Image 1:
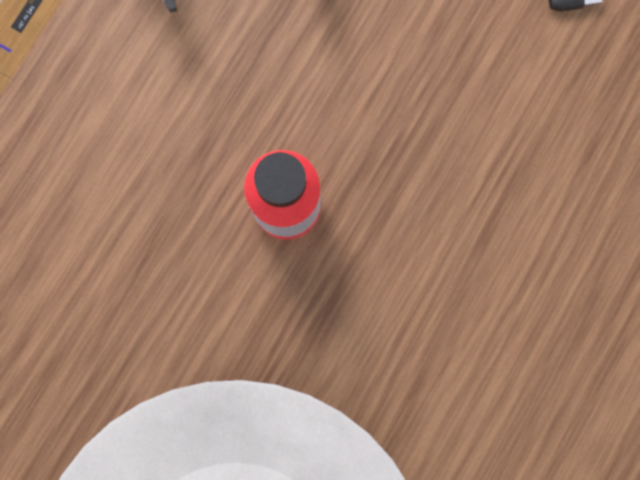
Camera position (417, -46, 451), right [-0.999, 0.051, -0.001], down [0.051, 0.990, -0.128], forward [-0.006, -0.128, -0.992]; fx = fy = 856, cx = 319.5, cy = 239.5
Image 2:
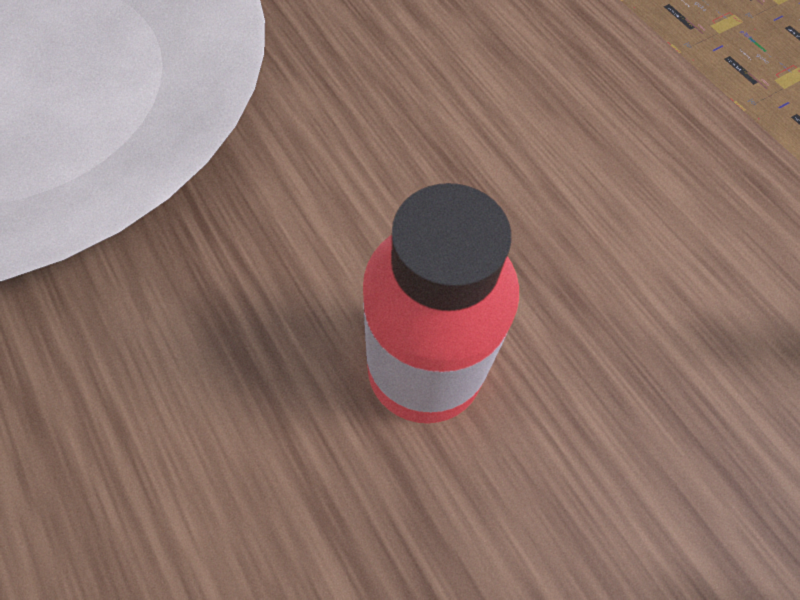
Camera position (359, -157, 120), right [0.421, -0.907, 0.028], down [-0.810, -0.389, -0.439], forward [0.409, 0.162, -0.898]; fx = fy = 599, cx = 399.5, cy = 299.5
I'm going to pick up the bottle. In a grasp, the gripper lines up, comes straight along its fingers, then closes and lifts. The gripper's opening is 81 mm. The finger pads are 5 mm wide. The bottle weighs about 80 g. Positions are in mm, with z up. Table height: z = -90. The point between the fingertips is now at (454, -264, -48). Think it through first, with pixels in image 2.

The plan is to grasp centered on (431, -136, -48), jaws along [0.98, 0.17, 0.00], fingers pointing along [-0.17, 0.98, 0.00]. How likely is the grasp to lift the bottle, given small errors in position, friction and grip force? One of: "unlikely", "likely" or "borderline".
Open fingertips: (387, 450) and (451, 216)
Their height above the table: 42 mm
Way in: clear.
The fingers overlap it by 25 mm from their tips.
Width at the pads: 42 mm
Once gripped, the pads press on it head-on.
Weight: about 80 g
Center of mass: (434, 321)
The pads can hold that.
Answer: likely
